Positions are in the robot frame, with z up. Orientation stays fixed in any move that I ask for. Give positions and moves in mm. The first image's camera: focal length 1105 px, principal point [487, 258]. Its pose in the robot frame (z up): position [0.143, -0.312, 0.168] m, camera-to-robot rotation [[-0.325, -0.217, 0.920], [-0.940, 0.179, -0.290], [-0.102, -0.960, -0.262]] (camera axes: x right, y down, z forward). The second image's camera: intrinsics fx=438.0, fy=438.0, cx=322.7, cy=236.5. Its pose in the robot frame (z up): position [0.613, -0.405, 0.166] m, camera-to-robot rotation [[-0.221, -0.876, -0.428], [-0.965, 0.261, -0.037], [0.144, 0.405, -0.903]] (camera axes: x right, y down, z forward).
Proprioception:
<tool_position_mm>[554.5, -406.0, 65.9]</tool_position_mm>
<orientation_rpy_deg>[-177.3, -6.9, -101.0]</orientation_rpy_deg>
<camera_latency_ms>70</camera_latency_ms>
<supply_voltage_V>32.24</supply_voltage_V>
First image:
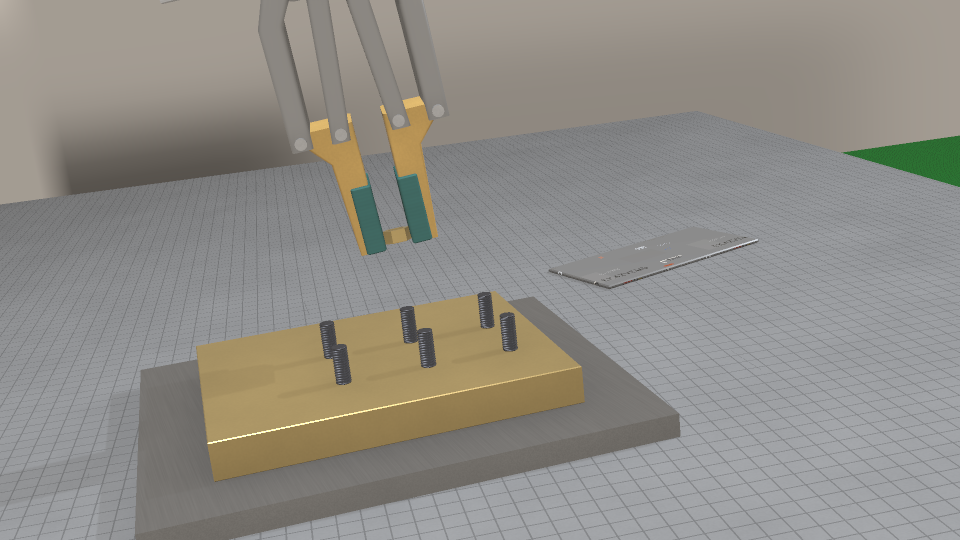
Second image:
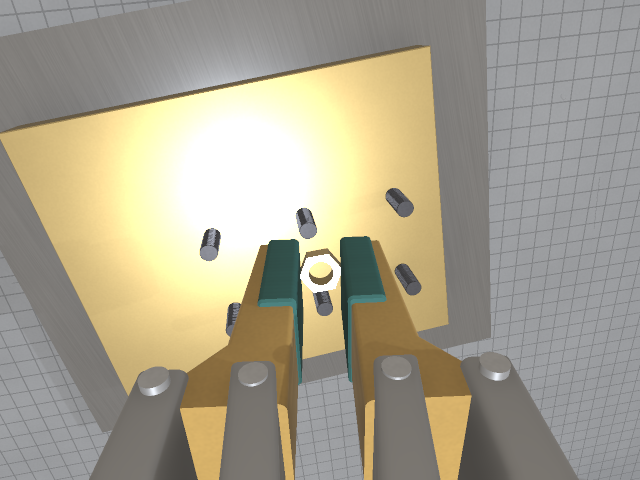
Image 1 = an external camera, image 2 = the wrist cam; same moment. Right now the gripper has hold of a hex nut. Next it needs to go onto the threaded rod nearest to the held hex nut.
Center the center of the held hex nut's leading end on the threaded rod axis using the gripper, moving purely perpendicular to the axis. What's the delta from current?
[-1.3, 0.3, 0.0]
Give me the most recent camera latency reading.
70 ms
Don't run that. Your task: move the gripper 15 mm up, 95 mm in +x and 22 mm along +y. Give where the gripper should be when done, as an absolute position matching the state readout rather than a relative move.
[649.5, -384.0, 80.9]
